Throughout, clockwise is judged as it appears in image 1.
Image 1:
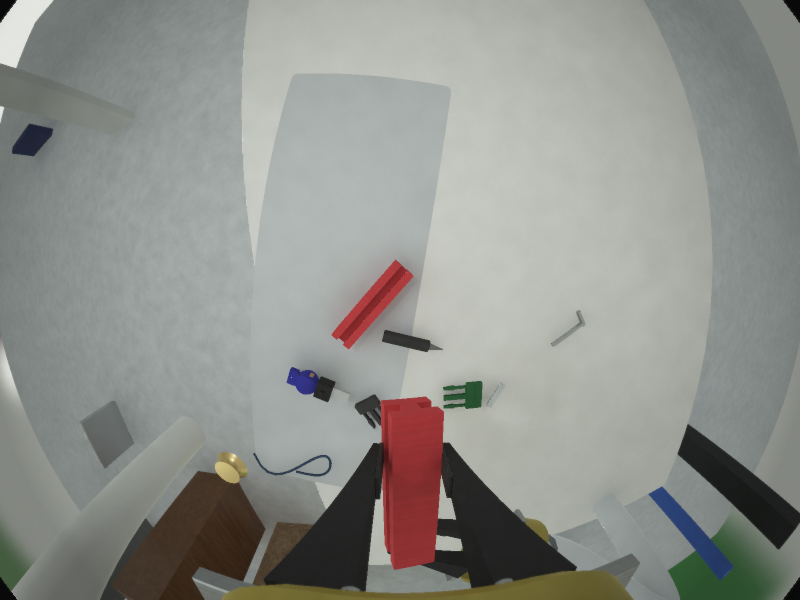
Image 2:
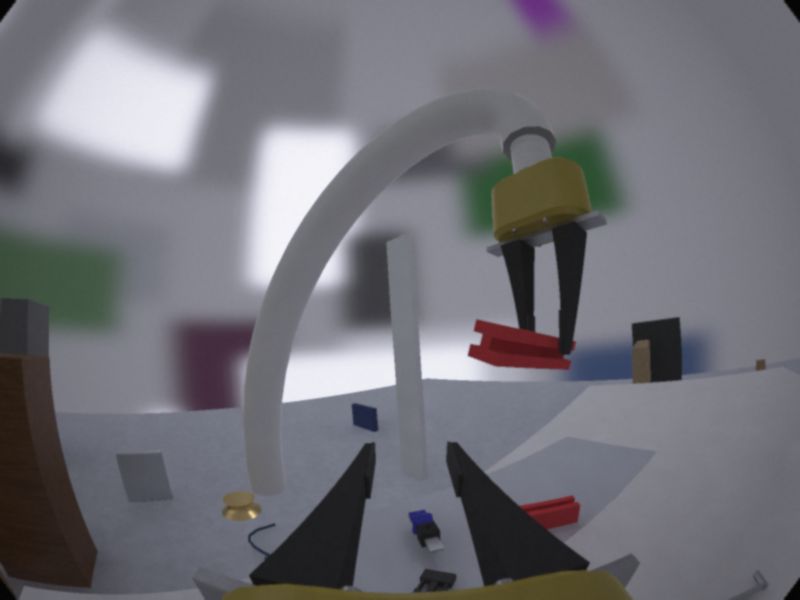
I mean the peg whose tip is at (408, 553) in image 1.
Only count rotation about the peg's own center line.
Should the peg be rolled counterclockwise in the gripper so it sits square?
No
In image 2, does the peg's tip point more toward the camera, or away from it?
Toward
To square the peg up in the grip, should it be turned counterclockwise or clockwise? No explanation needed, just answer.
Clockwise
